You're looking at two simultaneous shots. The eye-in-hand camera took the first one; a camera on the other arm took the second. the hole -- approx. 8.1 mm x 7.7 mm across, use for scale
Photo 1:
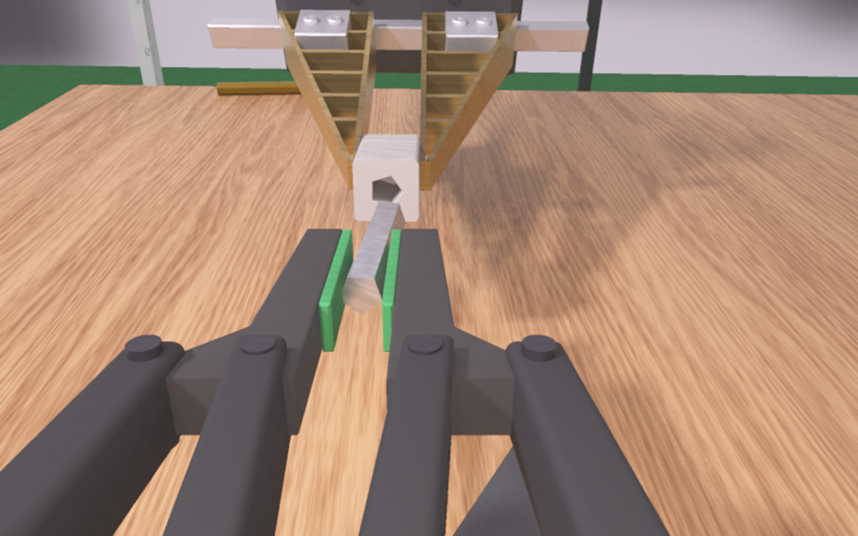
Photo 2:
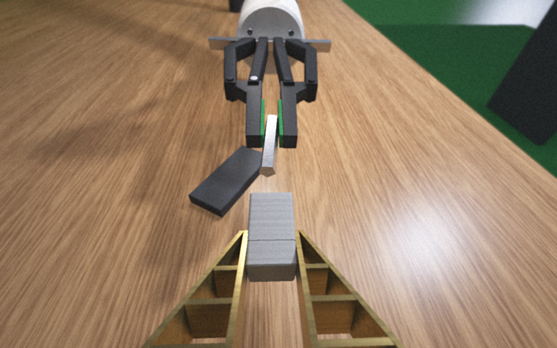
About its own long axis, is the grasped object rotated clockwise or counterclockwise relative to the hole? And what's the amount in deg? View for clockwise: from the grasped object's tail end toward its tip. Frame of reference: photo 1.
clockwise, 19 deg
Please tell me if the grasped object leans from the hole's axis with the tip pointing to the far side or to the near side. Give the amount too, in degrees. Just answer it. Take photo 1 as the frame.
near side, 1 deg
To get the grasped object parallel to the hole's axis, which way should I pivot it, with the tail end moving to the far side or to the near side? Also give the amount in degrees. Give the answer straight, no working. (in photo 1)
near side, 1 deg
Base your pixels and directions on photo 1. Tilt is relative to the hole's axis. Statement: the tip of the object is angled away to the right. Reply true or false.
true
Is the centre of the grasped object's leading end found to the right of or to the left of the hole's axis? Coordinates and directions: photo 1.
right
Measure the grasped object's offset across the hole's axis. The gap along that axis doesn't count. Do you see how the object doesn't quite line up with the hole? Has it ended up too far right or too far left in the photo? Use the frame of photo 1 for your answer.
It's ended up too far right.
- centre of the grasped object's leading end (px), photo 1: (388, 216)
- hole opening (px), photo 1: (386, 191)
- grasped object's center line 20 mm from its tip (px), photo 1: (376, 250)
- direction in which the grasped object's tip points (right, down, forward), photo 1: [0.07, -0.42, 0.90]
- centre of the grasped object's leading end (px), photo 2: (267, 171)
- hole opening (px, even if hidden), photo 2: (271, 204)
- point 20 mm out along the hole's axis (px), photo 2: (270, 168)
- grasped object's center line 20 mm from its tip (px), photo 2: (270, 143)
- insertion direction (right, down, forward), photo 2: [0.03, 0.75, -0.66]
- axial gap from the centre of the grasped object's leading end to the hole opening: 18 mm
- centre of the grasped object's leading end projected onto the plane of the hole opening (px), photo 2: (267, 204)
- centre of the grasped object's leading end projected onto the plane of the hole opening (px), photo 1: (392, 191)
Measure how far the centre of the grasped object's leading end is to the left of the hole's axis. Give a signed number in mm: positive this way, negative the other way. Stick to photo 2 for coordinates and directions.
2
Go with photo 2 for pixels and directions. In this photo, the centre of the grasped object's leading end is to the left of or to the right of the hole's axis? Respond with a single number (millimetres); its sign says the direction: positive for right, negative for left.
-2
